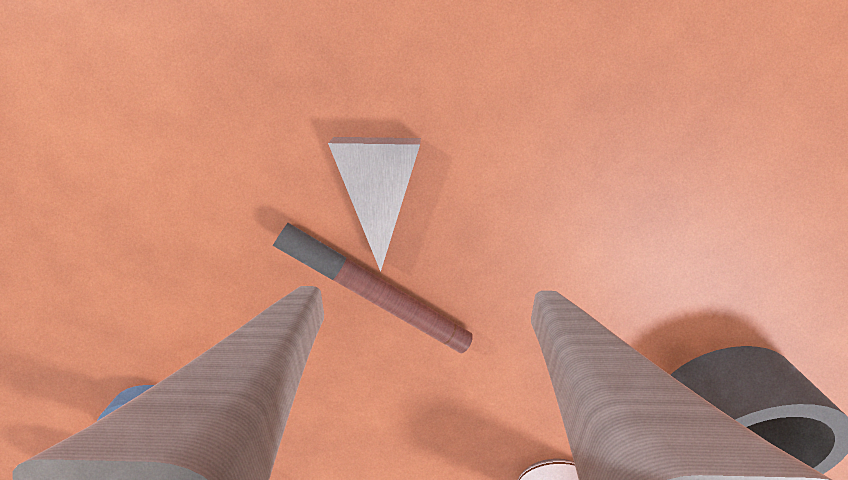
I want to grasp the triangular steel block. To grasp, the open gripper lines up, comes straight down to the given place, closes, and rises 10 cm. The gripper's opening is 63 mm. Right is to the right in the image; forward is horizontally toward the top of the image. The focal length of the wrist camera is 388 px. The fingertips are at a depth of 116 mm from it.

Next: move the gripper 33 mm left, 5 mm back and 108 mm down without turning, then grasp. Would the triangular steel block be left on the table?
No

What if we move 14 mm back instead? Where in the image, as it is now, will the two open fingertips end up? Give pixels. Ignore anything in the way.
(328, 338) and (526, 342)
